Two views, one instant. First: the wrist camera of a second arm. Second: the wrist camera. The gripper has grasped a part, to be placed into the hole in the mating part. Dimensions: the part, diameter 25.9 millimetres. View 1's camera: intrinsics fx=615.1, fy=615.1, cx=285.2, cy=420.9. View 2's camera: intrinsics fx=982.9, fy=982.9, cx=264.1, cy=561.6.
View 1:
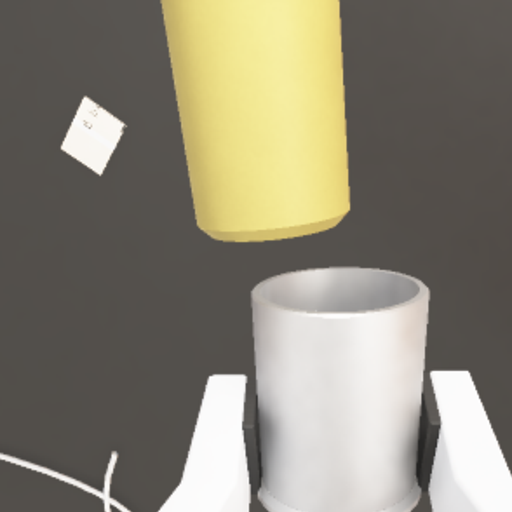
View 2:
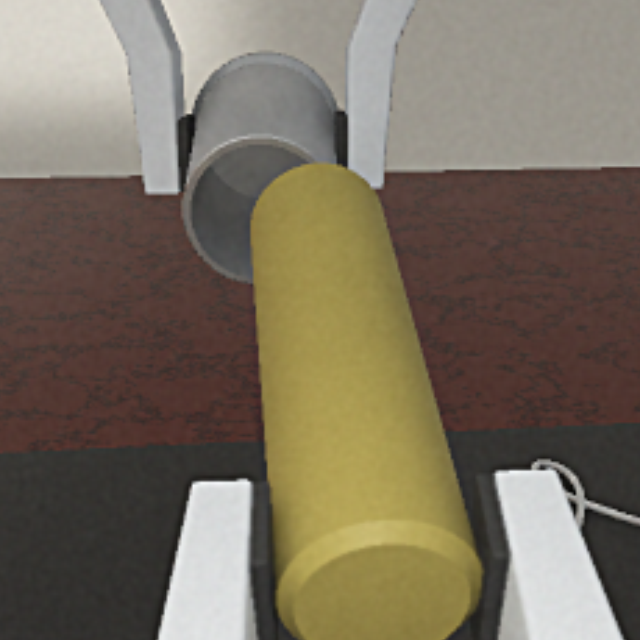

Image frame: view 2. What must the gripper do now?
Tilt the part's rear end 4 degrees left, pivoting on its tip. Move the part 1.11 cm left and 0.39 cm away from the camera. Then guide it straight in.
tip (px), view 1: x=274, y=227
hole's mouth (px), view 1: x=339, y=288
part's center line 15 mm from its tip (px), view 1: x=264, y=131
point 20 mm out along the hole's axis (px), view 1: x=339, y=171
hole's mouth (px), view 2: x=260, y=215
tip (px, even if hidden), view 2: x=316, y=224
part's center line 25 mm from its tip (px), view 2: x=327, y=291
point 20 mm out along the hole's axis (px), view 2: x=258, y=263
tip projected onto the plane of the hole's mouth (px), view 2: x=315, y=197
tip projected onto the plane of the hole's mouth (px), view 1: x=277, y=295

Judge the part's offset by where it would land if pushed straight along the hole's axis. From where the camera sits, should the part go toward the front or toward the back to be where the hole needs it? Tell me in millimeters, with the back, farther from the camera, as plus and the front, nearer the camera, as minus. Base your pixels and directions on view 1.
+3.6 mm

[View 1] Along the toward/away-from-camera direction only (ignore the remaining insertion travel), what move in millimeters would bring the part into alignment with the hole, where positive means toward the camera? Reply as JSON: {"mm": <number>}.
{"mm": -3.6}
